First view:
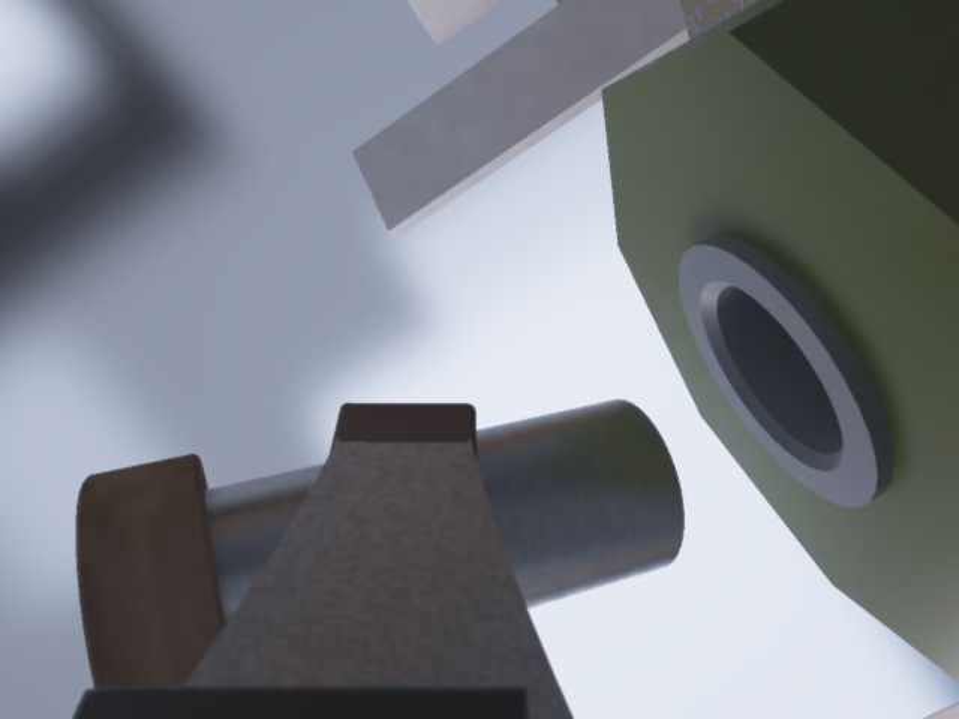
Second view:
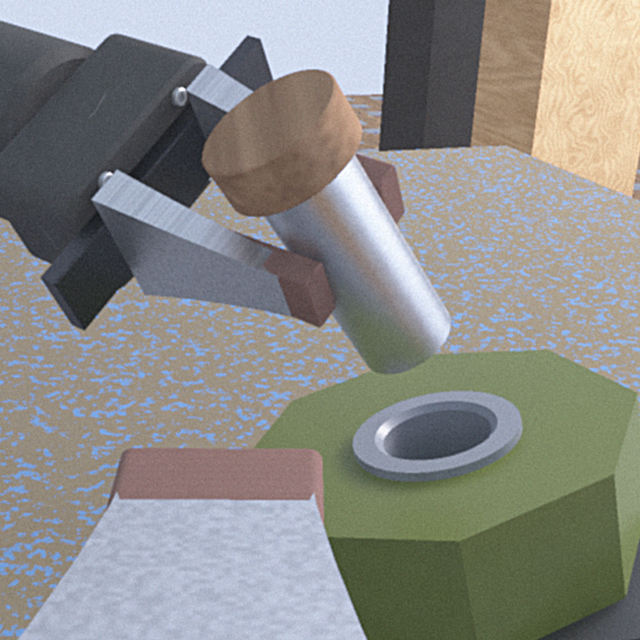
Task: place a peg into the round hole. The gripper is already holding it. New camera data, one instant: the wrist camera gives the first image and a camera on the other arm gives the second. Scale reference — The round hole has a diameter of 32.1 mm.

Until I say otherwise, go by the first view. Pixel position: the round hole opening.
[765, 376]
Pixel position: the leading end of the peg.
[634, 482]
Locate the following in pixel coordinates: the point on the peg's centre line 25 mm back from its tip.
[488, 521]
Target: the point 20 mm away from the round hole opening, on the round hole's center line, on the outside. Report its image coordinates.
[662, 437]
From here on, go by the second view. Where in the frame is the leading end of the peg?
[406, 337]
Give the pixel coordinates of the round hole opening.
[435, 429]
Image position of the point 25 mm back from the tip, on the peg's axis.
[366, 274]
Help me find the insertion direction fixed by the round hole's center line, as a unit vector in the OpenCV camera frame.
[0.20, 0.86, 0.48]
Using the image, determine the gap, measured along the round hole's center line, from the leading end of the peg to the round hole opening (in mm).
28.4 mm
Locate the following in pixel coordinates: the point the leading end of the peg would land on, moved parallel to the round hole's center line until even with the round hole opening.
[422, 426]
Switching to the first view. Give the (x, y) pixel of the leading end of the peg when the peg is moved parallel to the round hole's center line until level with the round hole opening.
[785, 393]
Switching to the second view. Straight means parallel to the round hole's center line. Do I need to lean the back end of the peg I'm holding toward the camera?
No.
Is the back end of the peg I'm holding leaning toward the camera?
Yes.
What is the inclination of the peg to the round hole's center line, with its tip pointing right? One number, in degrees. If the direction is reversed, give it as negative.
17.5
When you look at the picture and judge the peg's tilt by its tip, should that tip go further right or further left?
The tip should go further left.
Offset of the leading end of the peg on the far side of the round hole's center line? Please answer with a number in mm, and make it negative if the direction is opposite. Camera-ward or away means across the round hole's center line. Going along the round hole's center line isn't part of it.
3.5
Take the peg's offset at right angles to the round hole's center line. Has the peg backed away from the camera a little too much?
Yes
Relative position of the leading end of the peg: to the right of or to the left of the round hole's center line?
left
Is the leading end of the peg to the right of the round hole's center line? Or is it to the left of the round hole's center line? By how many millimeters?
left, 3.5 mm
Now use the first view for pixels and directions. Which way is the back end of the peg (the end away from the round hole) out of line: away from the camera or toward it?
Toward it
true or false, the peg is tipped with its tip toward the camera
false
